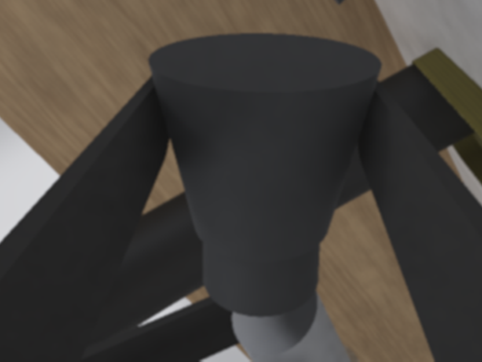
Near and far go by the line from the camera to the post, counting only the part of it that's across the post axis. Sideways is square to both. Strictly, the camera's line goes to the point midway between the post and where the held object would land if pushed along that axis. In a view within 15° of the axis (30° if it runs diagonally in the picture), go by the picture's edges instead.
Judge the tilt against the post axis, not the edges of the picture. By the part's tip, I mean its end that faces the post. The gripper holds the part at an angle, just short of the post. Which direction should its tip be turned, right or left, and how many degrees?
Right, 26 degrees

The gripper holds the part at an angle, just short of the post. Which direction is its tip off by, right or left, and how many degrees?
Left, 26 degrees

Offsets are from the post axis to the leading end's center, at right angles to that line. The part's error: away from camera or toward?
Away from the camera.

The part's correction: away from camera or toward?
Toward the camera.

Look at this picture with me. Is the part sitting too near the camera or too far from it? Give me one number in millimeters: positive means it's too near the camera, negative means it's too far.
-2.3 mm

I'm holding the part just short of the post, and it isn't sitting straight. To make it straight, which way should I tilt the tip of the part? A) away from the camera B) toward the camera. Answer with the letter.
A
